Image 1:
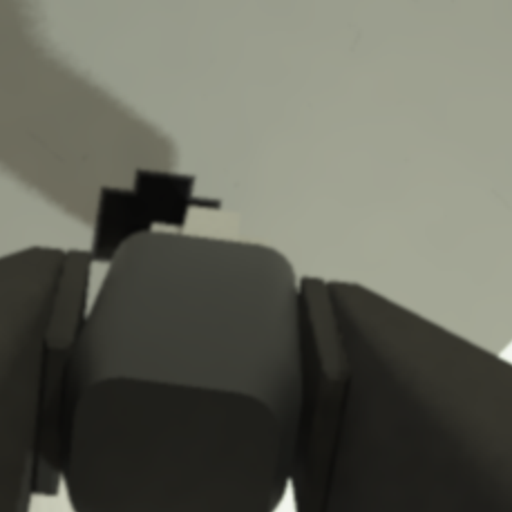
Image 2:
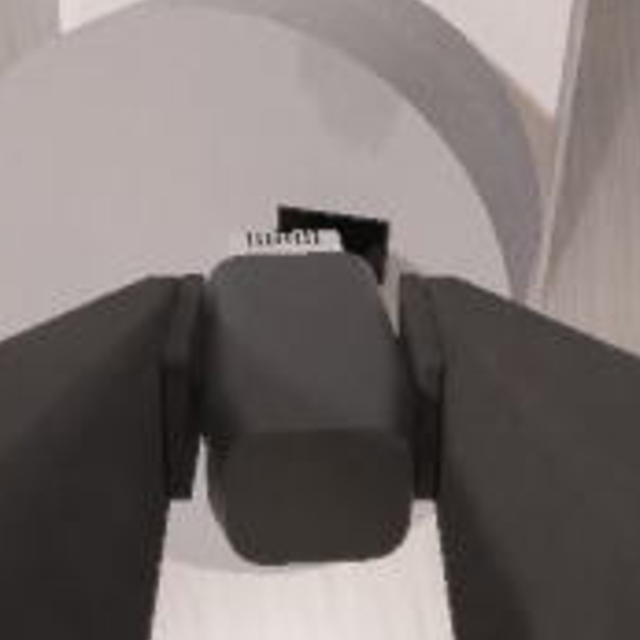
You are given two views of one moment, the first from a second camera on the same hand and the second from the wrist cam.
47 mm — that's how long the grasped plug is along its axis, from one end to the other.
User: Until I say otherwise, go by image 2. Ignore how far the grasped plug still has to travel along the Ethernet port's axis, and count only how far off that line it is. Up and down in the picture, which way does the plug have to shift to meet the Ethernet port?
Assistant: Down
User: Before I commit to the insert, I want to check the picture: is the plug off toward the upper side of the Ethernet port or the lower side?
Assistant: It's off toward the upper side in the picture.
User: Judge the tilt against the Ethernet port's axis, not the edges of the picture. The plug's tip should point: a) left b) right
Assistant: b
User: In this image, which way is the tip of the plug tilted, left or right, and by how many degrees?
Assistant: Left, 19 degrees
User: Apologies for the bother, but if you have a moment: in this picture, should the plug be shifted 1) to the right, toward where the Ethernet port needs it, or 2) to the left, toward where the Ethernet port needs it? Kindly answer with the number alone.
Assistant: 1
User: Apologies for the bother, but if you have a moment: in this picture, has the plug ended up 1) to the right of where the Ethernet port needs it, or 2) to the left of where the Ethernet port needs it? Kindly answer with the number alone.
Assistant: 2
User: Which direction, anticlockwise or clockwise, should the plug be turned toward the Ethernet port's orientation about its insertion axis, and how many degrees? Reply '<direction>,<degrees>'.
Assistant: clockwise,4
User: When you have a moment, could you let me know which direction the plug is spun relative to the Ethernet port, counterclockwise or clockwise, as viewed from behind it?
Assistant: Counterclockwise
